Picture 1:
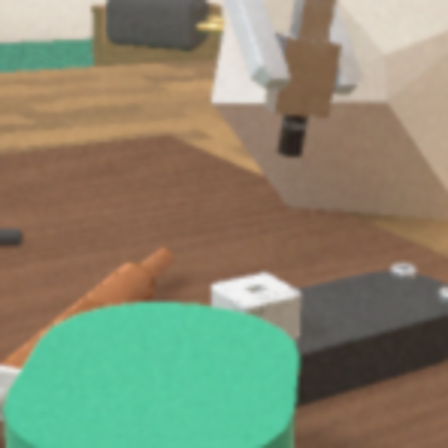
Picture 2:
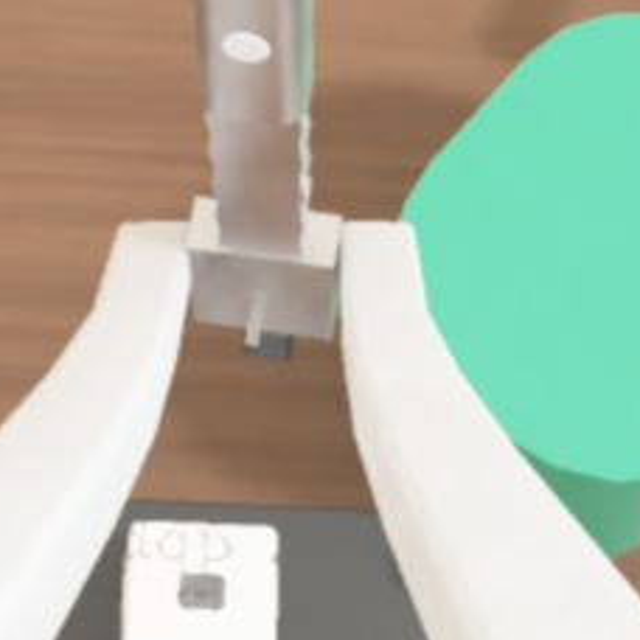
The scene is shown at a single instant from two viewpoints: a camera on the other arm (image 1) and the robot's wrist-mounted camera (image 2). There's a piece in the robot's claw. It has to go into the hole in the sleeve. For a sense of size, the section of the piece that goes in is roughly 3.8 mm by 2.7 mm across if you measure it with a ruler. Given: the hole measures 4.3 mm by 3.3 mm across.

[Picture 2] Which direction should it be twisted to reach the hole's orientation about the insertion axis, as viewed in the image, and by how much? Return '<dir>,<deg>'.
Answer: counterclockwise,9
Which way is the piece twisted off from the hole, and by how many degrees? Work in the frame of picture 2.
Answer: Clockwise, 9°
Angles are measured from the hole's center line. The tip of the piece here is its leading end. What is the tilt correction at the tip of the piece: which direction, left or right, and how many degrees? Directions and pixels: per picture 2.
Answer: Left, 8°
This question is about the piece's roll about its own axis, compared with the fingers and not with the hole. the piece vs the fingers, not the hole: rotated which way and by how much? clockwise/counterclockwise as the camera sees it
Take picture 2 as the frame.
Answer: clockwise, 9°
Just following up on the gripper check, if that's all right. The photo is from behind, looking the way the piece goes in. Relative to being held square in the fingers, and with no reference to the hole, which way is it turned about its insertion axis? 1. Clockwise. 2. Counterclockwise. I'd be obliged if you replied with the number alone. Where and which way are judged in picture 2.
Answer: 1
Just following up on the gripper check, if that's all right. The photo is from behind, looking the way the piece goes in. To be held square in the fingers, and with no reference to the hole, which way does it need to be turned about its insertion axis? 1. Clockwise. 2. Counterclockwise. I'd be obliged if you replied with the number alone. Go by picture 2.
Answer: 2
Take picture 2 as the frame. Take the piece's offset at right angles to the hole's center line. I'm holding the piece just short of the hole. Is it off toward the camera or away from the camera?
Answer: It's off away from the camera.
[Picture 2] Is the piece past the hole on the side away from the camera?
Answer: Yes
